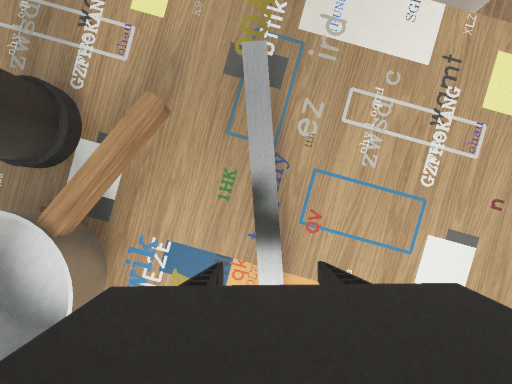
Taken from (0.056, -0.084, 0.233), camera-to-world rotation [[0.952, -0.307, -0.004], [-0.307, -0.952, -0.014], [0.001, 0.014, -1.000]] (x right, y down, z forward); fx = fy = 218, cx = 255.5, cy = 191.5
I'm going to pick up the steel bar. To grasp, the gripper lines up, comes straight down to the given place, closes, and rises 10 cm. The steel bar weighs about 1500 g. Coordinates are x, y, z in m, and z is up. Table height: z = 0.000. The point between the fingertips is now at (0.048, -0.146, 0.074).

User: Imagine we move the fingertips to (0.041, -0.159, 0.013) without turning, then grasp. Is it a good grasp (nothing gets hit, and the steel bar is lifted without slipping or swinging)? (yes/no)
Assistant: no

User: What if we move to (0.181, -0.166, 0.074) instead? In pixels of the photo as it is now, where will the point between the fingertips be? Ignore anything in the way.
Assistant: (451, 243)

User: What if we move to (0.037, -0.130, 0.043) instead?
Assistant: (250, 244)
